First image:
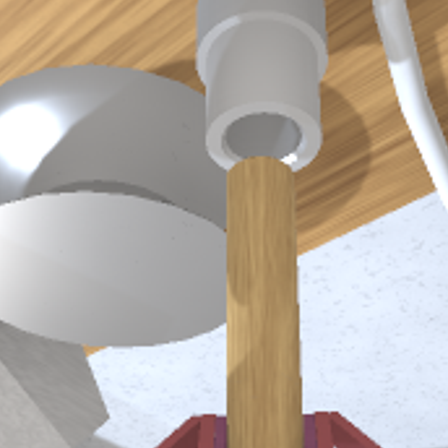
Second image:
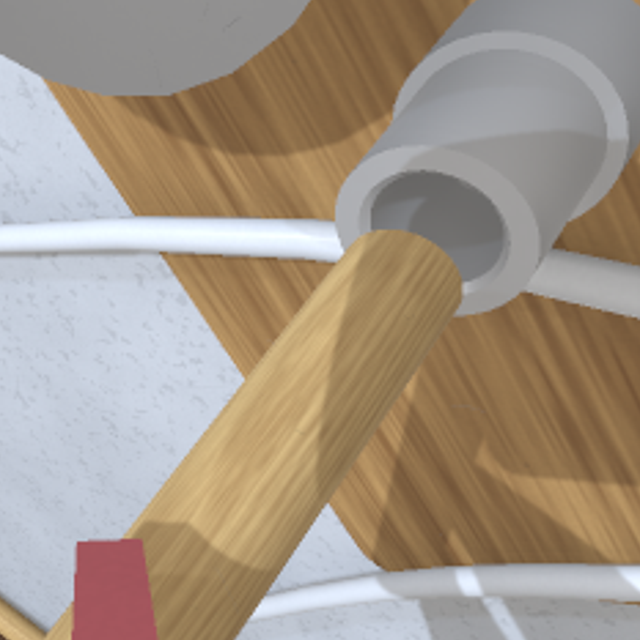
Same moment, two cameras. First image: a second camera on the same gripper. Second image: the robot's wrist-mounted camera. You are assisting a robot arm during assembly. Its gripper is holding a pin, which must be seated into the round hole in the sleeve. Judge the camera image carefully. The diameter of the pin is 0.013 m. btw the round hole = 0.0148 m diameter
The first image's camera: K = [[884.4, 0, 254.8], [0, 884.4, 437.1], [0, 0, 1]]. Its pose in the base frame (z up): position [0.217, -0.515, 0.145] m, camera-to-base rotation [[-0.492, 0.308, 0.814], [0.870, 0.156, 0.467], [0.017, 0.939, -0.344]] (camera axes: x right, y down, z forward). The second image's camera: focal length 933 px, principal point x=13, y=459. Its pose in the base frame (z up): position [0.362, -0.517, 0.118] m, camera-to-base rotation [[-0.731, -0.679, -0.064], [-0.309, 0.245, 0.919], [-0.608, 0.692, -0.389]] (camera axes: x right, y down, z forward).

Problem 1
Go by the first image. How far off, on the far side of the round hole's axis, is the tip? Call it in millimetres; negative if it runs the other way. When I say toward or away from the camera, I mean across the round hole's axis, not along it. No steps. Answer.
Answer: -0.4
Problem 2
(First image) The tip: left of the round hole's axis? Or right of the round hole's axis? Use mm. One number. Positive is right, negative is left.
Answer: -0.8
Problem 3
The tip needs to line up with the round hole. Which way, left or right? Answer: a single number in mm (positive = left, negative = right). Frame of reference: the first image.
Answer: -0.8
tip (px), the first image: x=260, y=174
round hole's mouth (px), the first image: x=263, y=142
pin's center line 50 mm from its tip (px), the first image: x=265, y=418
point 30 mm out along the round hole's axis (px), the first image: x=267, y=277
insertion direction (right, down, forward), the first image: [-0.02, -0.94, 0.34]
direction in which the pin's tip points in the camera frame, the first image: [-0.01, -0.94, 0.35]
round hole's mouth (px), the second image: x=430, y=235
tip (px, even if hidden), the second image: x=404, y=274
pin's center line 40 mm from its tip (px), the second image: x=207, y=546
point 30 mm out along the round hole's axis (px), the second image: x=298, y=417
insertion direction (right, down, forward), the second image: [0.61, -0.69, 0.39]
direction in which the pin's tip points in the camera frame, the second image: [0.61, -0.69, 0.39]
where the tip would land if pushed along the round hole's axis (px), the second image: x=436, y=231
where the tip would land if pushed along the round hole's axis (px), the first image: x=259, y=140
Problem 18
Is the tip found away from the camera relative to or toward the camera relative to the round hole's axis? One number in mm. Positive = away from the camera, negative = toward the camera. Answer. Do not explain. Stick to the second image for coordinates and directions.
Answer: -0.9
